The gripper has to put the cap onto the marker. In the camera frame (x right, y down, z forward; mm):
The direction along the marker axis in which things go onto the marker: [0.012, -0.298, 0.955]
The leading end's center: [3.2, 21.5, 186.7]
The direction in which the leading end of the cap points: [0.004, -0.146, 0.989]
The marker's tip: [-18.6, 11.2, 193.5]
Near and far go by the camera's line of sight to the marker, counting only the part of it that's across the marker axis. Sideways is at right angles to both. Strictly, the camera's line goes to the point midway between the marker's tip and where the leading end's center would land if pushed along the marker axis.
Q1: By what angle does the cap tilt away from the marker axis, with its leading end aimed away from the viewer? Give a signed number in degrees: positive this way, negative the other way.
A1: 9
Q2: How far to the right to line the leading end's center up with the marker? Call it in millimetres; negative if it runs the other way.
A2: -22.8
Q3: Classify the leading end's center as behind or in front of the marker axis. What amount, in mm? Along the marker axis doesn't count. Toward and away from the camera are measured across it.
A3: Behind, 4.8 mm
